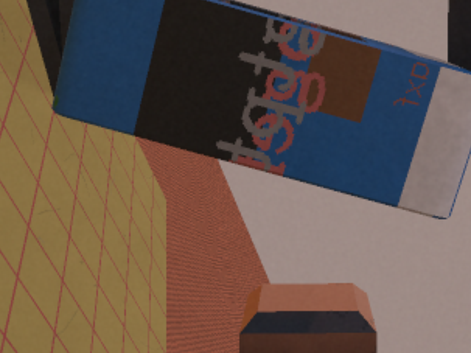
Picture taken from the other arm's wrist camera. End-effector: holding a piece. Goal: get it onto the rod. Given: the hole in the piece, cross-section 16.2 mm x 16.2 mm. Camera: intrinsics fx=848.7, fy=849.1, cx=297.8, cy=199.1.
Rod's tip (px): (307, 296)
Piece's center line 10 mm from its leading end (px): (285, 51)
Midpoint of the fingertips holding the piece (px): (280, 95)
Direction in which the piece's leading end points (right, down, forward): [-0.27, 0.94, 0.22]
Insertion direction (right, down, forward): [0.01, 0.98, 0.17]
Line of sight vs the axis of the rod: 73 degrees
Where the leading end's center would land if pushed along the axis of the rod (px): (266, 304)
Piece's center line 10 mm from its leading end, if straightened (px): (261, 48)
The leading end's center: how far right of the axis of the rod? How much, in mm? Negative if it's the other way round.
-5.0
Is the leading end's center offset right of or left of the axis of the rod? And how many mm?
Left, 5.0 mm
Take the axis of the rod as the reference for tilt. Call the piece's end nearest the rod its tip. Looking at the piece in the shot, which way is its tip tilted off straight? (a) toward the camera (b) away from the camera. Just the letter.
b
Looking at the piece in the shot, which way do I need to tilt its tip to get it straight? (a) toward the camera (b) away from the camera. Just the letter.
a
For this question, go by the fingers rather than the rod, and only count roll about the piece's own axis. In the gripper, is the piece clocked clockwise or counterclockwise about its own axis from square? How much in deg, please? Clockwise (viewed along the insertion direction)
0 degrees
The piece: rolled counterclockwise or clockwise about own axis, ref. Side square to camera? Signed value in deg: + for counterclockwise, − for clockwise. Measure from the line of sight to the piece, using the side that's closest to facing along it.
-1
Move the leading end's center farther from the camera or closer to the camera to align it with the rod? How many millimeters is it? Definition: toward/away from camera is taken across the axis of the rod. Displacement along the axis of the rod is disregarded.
Farther, 3.1 mm
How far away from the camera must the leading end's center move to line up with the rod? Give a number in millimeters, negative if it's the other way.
3.1
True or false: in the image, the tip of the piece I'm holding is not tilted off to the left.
False
